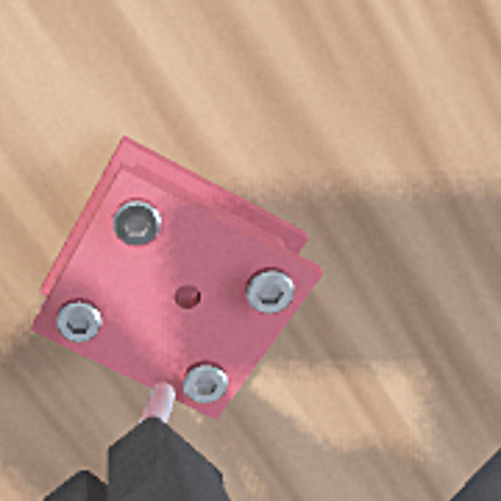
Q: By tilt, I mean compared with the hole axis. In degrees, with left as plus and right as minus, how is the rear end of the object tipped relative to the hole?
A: +7°
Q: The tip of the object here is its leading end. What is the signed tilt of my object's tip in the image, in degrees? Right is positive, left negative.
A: 7°
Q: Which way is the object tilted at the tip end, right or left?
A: Right
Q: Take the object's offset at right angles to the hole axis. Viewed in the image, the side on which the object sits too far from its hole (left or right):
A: Left
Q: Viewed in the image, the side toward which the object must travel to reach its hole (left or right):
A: Right
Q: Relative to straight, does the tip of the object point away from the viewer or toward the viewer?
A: away
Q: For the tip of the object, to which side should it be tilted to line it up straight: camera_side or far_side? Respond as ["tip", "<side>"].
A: ["tip", "camera_side"]
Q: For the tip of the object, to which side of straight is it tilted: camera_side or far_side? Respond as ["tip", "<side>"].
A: ["tip", "far_side"]
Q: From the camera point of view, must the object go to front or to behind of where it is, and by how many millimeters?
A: To front, 11 mm
